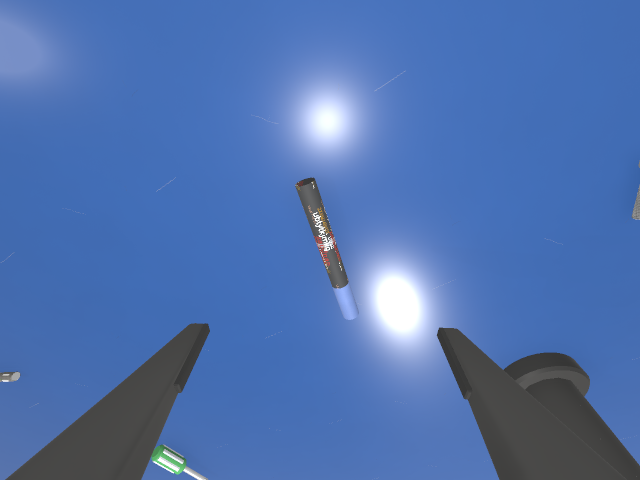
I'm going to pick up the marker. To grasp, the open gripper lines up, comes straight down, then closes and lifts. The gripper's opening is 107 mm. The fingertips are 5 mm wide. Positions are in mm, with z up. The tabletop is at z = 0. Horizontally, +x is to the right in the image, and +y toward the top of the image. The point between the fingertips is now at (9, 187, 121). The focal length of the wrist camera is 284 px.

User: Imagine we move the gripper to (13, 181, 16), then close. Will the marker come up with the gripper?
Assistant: No
